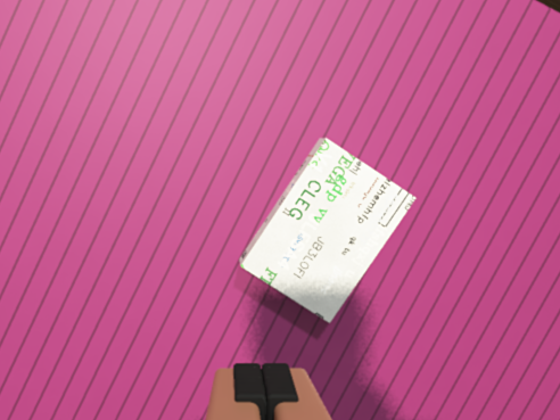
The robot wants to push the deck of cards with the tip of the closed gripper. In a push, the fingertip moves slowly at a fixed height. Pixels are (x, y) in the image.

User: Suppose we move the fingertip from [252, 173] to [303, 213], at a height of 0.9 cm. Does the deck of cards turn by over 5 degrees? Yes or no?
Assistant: No
